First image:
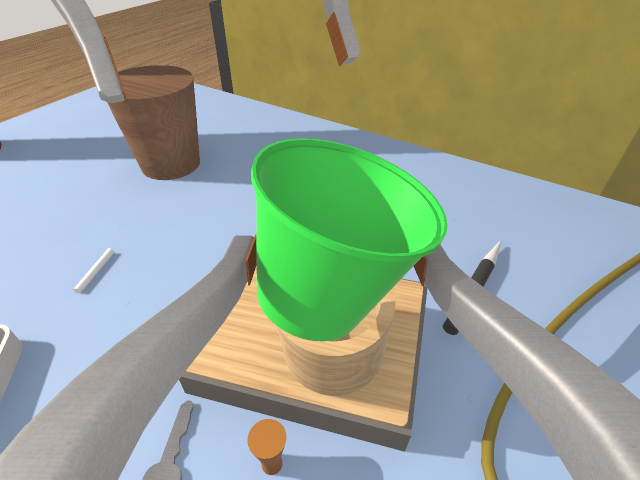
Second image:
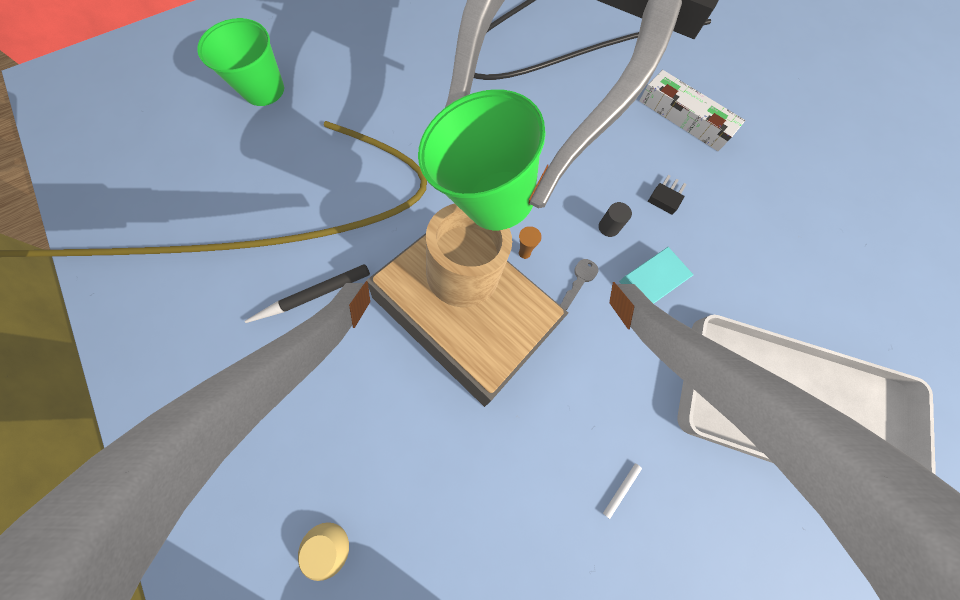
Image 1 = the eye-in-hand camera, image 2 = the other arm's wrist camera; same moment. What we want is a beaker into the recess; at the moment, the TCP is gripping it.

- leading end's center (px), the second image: (500, 200)
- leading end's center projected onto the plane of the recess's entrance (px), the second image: (493, 226)
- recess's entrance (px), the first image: (333, 297)
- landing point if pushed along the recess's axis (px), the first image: (313, 329)
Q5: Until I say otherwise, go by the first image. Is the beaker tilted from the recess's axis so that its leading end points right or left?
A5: left
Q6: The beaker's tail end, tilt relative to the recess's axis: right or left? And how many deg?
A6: right, 18.4 degrees
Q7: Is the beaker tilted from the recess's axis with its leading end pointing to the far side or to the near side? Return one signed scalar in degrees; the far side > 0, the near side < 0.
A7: -13.1
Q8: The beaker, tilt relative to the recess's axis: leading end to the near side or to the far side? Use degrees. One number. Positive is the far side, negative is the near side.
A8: -13.1
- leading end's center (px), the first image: (310, 297)
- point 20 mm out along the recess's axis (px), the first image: (333, 273)
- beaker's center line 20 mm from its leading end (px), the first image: (325, 258)
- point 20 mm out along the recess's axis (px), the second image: (472, 219)
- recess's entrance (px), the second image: (469, 237)
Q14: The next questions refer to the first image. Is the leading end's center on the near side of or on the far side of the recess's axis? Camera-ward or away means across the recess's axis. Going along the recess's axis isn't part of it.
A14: near side
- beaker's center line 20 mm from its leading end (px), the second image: (492, 179)
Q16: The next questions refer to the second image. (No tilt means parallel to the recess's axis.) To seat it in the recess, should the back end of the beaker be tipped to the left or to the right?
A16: right
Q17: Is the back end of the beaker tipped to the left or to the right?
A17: left
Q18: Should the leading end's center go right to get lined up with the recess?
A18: no
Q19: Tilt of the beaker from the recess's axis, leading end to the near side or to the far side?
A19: far side
